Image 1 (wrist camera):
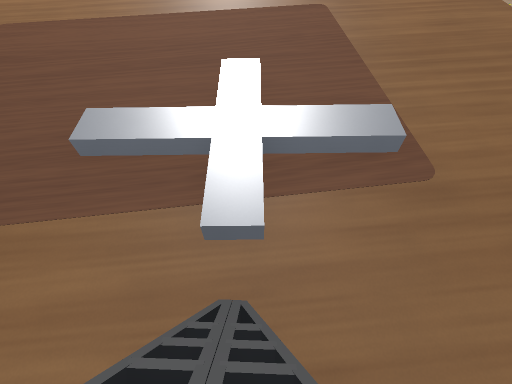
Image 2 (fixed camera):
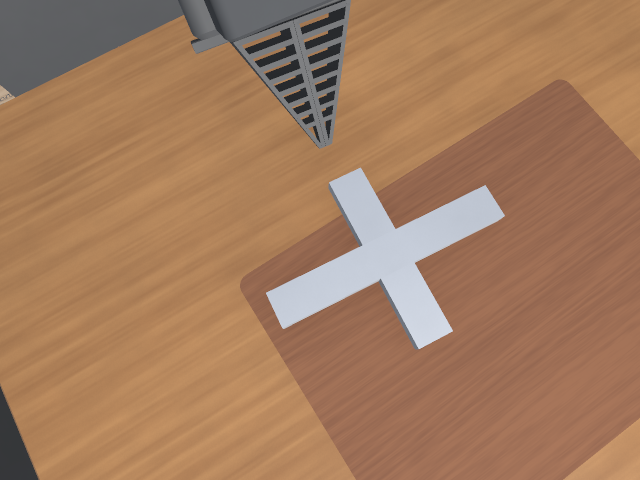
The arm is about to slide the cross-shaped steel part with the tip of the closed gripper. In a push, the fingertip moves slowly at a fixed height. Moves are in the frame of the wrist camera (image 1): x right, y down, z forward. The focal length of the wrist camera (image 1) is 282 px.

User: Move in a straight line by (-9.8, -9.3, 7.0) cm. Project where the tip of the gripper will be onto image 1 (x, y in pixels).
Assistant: (73, 100)

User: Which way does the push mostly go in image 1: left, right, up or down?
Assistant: up

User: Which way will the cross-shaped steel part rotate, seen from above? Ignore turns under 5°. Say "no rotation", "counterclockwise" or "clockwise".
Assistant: clockwise
